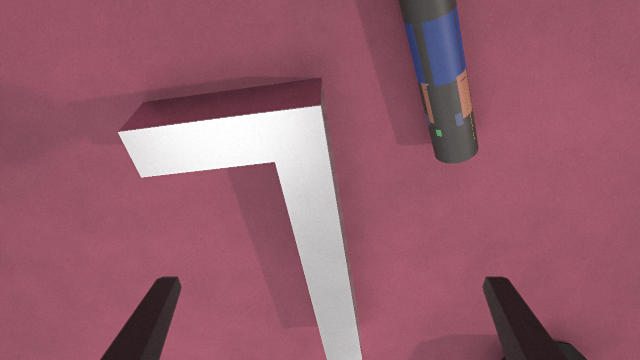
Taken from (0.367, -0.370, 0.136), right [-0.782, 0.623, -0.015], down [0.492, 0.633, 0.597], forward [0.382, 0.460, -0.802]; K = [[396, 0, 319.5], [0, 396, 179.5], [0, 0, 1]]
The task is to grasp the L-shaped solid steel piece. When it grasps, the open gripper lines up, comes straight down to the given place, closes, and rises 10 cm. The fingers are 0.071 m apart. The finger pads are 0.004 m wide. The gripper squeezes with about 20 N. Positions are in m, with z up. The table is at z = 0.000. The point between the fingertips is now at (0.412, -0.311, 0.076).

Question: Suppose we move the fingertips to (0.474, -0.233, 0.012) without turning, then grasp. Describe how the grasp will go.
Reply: It swings in the fingers, since they grip too far from its center of mass.

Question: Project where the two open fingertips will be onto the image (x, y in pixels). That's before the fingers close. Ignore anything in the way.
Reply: (257, 307) and (396, 307)
